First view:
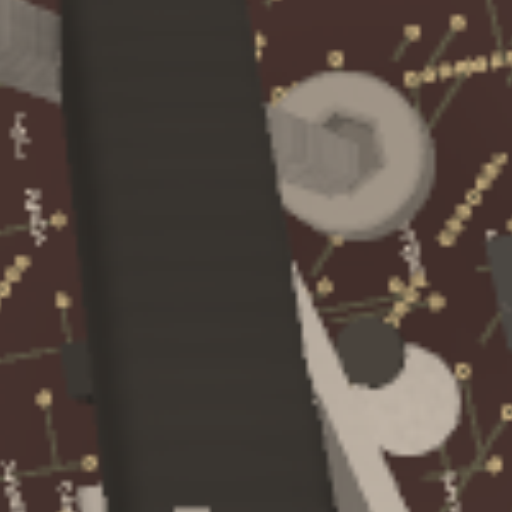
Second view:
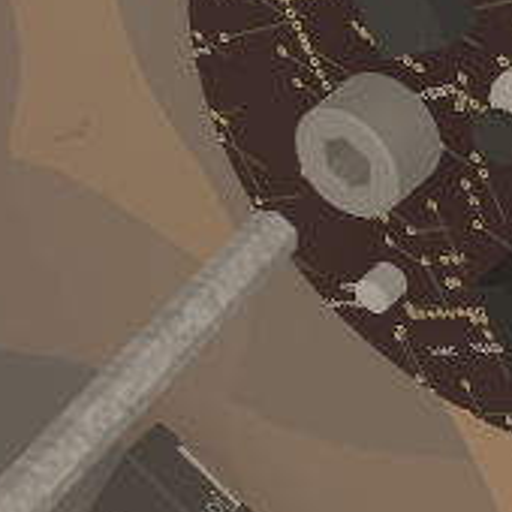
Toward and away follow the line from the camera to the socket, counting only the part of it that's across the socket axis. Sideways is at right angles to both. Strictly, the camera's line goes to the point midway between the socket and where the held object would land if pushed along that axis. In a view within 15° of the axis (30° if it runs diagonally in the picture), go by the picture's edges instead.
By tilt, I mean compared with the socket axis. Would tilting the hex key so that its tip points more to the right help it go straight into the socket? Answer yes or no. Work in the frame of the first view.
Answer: no
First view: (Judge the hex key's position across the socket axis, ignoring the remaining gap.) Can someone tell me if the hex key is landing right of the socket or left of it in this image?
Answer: It's landing right of it.
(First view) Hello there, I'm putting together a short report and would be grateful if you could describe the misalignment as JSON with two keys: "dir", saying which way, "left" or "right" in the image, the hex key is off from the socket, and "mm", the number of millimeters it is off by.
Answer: {"dir": "right", "mm": 0.9}
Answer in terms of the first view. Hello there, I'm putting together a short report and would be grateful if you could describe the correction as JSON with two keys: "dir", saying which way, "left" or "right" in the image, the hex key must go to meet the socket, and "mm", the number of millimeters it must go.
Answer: {"dir": "left", "mm": 0.9}
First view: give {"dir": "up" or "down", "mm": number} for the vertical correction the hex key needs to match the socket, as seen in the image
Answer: {"dir": "up", "mm": 2.4}
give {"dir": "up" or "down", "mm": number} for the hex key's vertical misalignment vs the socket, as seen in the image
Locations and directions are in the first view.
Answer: {"dir": "down", "mm": 2.4}
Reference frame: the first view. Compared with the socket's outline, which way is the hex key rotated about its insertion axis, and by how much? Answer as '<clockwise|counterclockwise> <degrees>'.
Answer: clockwise 8
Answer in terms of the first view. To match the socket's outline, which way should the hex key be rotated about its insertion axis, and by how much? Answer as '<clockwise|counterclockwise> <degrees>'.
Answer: counterclockwise 8
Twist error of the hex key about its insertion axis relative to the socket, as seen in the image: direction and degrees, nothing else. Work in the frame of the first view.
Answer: clockwise 8°
